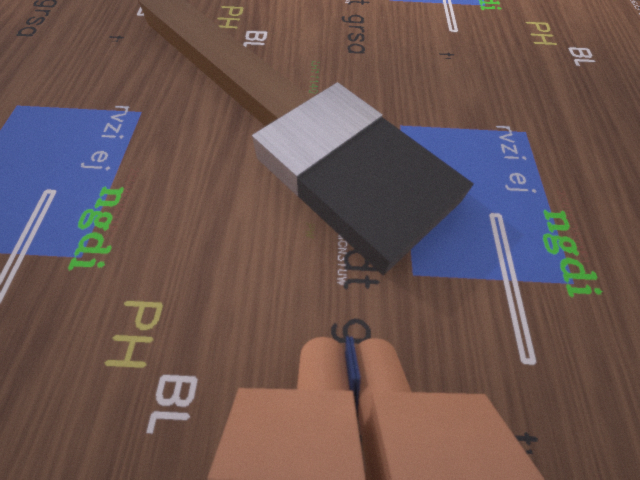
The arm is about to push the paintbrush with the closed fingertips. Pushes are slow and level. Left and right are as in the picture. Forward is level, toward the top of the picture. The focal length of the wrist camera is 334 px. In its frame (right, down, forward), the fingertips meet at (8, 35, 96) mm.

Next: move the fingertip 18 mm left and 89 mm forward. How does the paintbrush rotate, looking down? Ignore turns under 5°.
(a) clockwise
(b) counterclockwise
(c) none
b

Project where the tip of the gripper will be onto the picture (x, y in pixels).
(294, 131)
